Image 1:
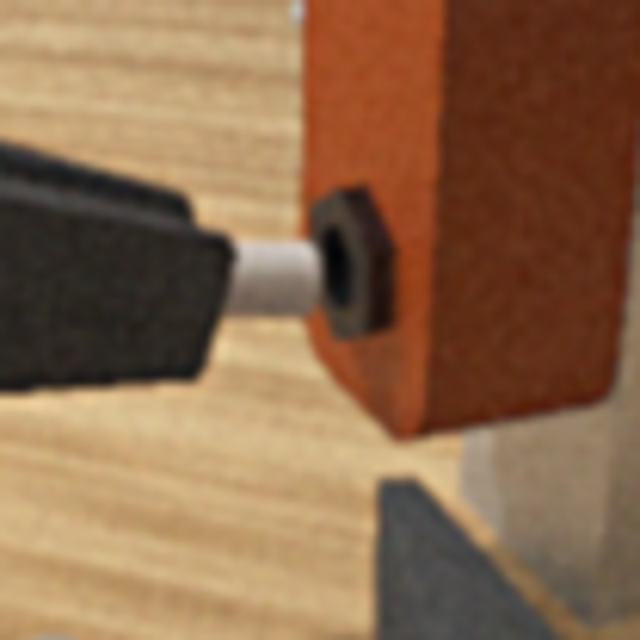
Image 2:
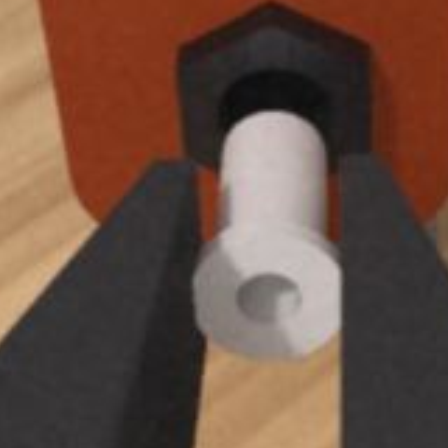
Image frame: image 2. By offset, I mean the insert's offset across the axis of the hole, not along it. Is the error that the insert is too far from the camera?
Yes
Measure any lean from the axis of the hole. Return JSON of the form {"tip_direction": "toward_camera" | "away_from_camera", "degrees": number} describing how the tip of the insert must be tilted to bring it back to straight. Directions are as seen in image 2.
{"tip_direction": "toward_camera", "degrees": 9}
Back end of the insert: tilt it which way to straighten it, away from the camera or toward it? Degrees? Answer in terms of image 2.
Away from the camera, 9°
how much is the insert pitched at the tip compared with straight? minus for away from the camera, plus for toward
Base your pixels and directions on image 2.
-9°
